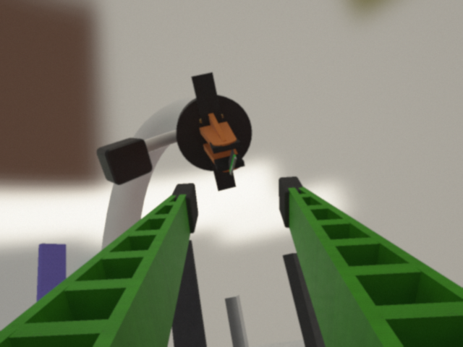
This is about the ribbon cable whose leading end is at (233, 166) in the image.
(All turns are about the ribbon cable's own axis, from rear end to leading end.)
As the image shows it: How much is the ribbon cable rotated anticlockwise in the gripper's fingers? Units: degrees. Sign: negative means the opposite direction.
-25
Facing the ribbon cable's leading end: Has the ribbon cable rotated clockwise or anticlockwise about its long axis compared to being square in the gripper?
clockwise
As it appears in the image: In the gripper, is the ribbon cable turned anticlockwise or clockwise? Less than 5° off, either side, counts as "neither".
clockwise
